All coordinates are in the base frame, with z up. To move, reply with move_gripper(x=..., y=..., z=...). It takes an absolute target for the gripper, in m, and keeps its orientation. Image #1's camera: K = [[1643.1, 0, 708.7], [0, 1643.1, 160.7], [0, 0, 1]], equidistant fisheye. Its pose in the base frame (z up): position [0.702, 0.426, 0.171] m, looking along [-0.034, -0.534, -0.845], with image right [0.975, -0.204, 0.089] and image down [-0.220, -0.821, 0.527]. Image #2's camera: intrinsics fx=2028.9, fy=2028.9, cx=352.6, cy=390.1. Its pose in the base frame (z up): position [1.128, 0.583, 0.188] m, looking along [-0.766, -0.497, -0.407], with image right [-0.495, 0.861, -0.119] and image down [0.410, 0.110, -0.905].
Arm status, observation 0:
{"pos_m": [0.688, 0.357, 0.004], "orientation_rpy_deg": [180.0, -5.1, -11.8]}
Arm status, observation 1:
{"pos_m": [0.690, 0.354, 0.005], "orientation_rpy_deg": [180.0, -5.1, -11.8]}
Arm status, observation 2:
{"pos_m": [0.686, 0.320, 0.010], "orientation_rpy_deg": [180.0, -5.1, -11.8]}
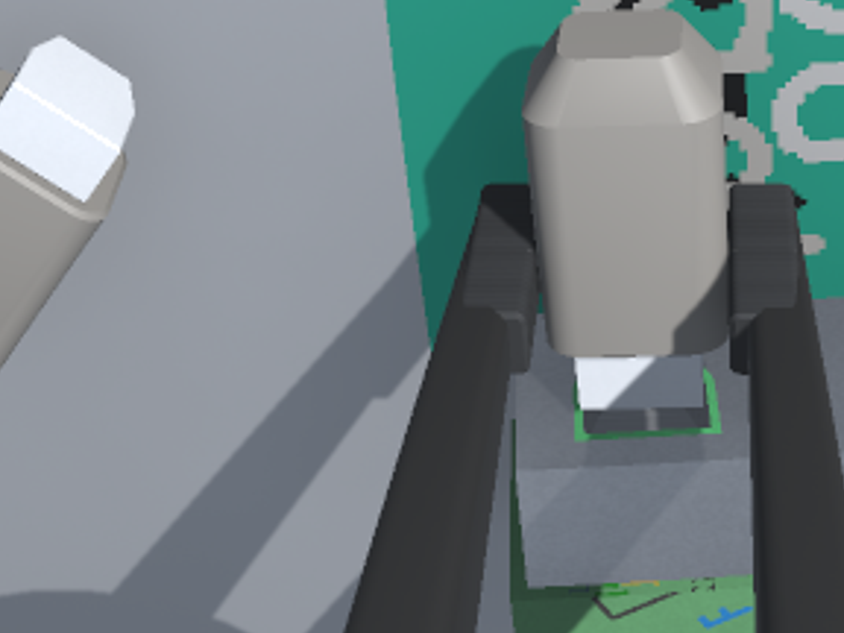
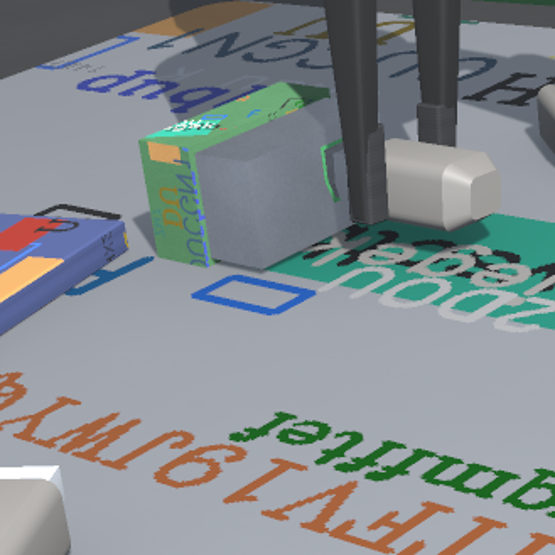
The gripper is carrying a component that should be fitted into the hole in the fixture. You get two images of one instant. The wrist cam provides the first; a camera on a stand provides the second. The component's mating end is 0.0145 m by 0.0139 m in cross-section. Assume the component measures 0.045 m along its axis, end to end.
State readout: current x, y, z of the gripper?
[0.686, 0.320, 0.010]
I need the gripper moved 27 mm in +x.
move_gripper(x=0.713, y=0.320, z=0.010)
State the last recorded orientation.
[180.0, -5.1, -11.8]
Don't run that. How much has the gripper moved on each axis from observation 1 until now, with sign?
[-0.004, -0.034, 0.005]
